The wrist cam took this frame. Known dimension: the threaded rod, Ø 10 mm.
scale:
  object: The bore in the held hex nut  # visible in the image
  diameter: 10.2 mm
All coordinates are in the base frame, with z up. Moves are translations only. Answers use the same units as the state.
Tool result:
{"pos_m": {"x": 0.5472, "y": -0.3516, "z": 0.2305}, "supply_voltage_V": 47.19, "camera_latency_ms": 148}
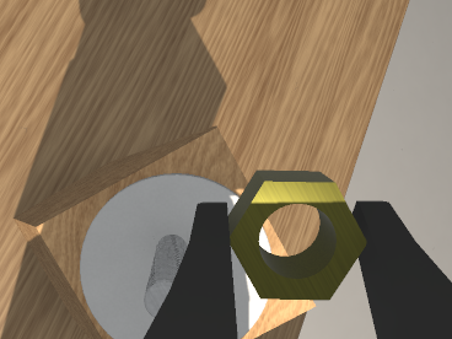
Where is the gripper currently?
{"x": 0.5472, "y": -0.3516, "z": 0.2305}
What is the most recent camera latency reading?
148 ms
